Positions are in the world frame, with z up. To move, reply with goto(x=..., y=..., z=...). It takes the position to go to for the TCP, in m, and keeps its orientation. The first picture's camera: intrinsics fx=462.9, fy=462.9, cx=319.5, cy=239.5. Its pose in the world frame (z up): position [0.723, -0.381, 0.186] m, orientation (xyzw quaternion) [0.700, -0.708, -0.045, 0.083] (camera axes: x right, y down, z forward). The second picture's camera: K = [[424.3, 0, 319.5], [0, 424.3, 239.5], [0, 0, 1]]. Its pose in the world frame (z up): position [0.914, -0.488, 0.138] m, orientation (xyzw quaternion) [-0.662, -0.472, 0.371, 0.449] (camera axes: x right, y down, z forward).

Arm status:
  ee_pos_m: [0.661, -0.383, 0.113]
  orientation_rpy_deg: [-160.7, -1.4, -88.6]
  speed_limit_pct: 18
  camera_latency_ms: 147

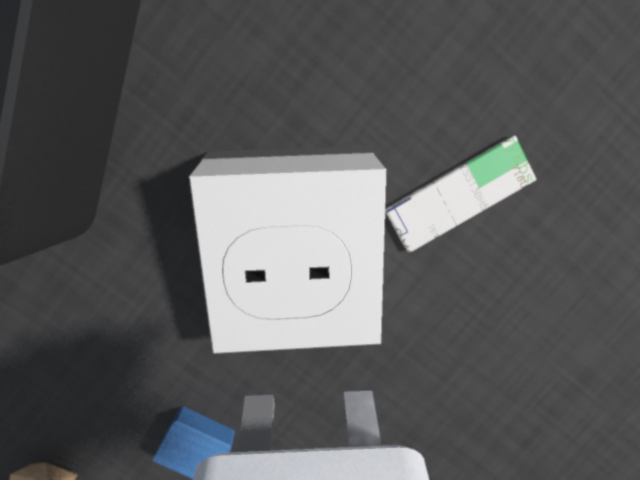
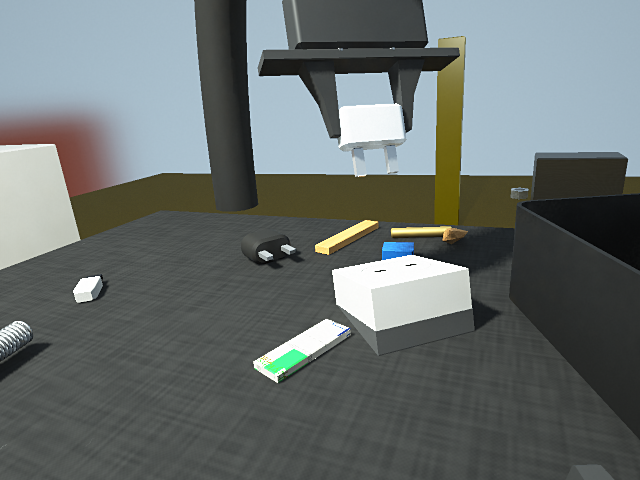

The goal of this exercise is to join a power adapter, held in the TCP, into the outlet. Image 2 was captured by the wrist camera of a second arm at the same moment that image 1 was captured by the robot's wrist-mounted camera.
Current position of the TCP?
[0.661, -0.383, 0.113]

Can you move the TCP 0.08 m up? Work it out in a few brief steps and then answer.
Now at [0.661, -0.383, 0.113]
Move by [0.000, 0.000, 0.080]
x: 0.661 + 0.000 = 0.661
y: -0.383 + 0.000 = -0.383
z: 0.113 + 0.080 = 0.193
Final answer: goto(x=0.661, y=-0.383, z=0.193)

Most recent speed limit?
18%

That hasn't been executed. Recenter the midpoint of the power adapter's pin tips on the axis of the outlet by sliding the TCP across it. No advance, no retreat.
goto(x=0.662, y=-0.378, z=0.113)
